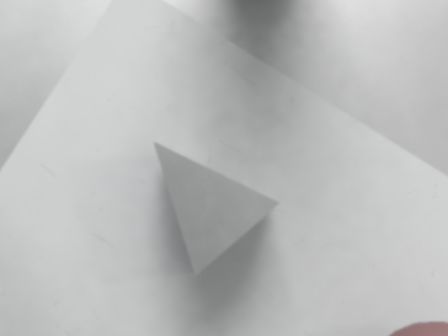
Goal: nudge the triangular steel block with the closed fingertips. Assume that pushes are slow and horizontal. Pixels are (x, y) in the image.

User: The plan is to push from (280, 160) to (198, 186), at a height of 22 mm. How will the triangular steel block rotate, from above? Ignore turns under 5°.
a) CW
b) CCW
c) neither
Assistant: b
